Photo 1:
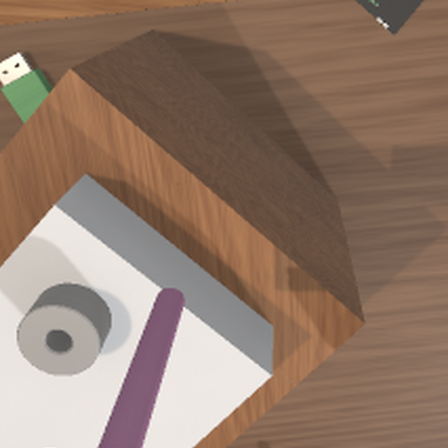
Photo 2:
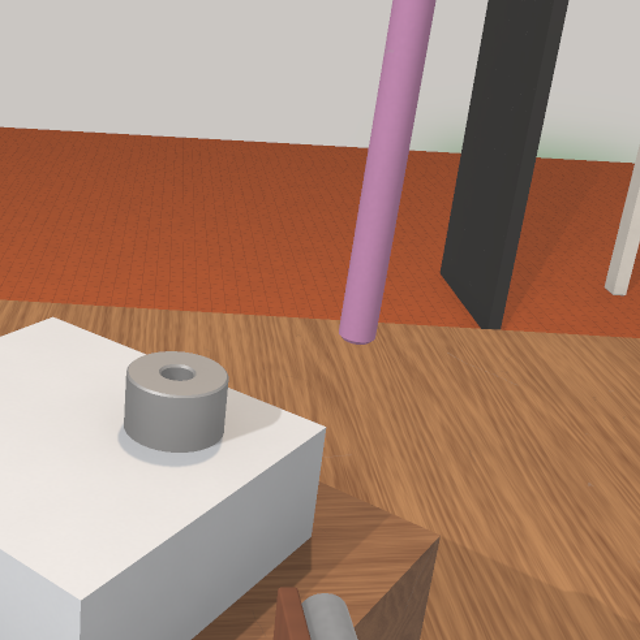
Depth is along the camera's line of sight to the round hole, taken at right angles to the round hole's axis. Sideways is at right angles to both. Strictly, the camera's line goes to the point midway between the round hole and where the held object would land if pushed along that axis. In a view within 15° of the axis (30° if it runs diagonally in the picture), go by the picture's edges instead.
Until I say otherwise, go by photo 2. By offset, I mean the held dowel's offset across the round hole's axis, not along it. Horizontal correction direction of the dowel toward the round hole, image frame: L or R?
L

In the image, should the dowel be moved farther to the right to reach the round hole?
No

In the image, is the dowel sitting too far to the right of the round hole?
Yes

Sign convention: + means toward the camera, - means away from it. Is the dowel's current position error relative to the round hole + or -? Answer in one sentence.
The error is +.

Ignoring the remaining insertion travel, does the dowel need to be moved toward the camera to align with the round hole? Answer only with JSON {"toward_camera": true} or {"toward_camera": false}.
{"toward_camera": false}

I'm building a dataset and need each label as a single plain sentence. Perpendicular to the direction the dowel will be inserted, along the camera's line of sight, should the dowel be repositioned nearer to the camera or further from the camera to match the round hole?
It should be repositioned further from the camera.
